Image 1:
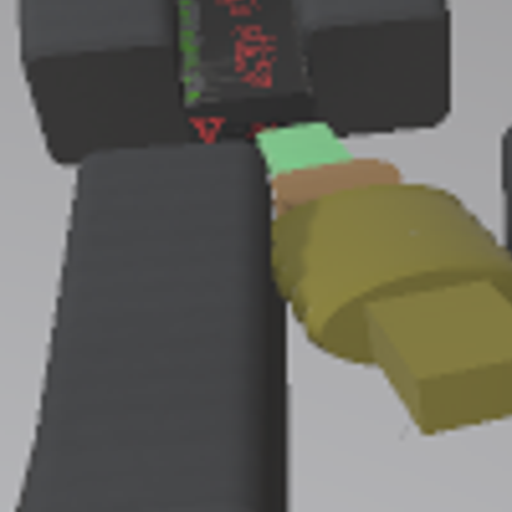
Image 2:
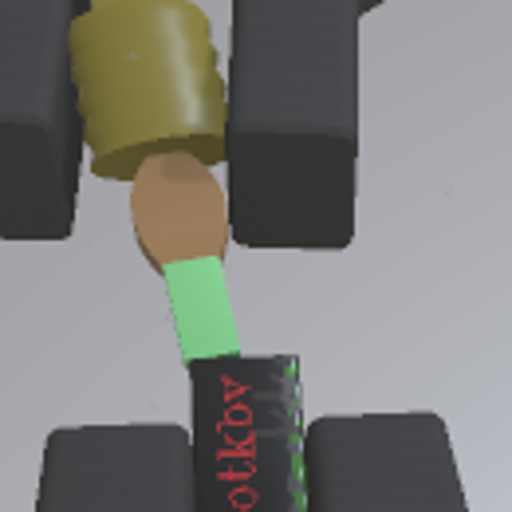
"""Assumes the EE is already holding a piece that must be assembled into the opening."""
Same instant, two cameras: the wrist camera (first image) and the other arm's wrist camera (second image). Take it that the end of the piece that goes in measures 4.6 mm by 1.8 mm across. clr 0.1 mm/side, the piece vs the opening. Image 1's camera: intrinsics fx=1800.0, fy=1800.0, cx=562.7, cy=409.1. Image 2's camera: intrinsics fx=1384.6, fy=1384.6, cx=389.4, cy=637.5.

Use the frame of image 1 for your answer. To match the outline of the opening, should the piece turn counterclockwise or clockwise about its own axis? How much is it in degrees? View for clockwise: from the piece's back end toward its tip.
0°

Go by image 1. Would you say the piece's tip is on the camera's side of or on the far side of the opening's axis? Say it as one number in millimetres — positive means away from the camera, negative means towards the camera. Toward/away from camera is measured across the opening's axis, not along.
-0.1

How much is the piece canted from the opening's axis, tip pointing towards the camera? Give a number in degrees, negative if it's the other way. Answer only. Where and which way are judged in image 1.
-6

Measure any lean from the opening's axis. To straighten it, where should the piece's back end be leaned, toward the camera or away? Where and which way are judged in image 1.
It should be leaned away from the camera.

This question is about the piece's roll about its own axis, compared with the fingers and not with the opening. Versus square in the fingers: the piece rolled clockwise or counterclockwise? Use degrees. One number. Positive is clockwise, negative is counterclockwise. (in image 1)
-1

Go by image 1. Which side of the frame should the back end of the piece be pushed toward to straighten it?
Left

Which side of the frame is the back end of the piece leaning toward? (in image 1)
Right

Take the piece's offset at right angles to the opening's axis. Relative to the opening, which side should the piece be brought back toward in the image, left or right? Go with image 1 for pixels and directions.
Left

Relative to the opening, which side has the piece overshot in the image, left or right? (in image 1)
Right

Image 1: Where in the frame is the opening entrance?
[253, 137]

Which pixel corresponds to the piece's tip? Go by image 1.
[291, 139]

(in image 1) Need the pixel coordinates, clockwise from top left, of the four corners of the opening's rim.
[215, 127], [287, 119], [290, 147], [219, 155]

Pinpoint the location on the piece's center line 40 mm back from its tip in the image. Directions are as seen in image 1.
[470, 370]

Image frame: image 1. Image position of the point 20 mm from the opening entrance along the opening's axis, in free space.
[273, 275]

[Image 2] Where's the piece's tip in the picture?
[213, 361]

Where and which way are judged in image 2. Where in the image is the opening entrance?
[245, 376]

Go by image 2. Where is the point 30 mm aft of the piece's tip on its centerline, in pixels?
[141, 49]

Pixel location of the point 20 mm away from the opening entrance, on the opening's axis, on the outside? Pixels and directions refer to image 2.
[233, 176]

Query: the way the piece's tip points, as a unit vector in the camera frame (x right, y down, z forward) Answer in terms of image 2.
[0.24, 0.94, -0.24]

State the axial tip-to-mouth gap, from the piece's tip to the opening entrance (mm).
1.5 mm

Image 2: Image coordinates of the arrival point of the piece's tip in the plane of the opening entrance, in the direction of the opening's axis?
[213, 376]

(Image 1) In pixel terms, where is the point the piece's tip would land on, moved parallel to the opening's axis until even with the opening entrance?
[289, 130]
